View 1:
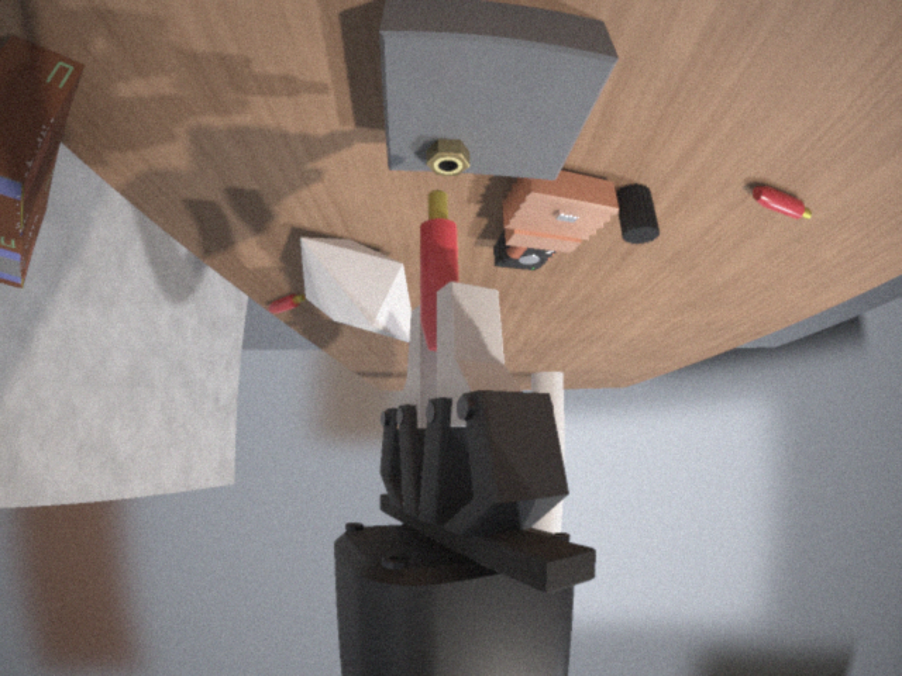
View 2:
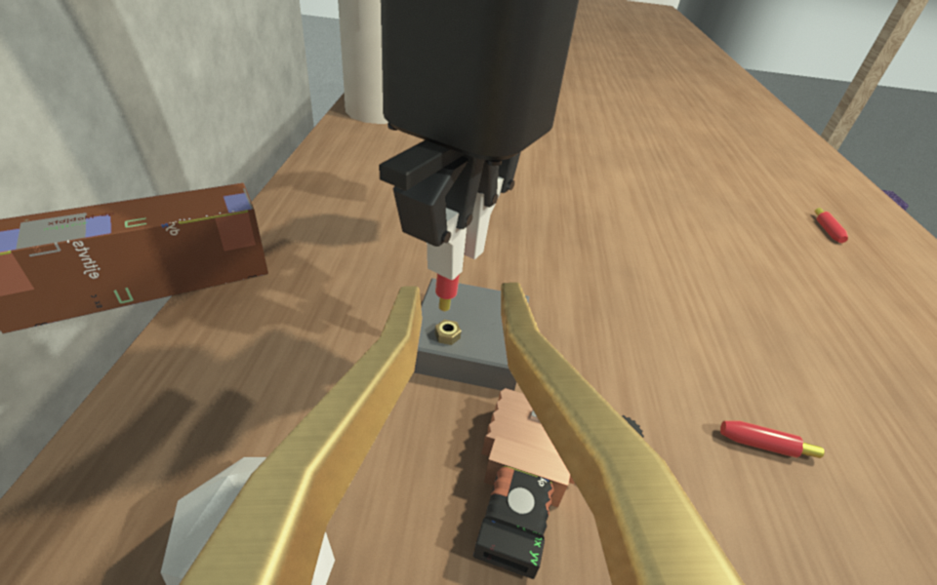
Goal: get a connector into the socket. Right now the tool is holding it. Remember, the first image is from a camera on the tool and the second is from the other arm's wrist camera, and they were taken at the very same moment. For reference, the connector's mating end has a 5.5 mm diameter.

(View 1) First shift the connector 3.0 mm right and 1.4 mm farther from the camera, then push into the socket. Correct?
Yes. It's already straight, so go ahead.
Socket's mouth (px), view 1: [448, 165]
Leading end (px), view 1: [437, 193]
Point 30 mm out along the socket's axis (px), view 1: [447, 254]
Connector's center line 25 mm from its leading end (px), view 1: [439, 274]
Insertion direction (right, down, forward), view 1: [0.00, -0.97, 0.24]
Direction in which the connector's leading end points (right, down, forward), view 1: [-0.03, -0.98, 0.21]
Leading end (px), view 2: [444, 308]
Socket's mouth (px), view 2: [448, 327]
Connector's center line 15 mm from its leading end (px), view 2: [446, 285]
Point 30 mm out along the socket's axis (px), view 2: [452, 281]
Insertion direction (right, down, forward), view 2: [-0.09, 0.76, 0.65]
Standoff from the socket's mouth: 11.1 mm
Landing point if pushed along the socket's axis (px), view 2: [442, 324]
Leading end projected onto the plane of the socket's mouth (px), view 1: [438, 162]

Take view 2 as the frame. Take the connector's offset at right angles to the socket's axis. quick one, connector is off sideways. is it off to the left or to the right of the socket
to the left
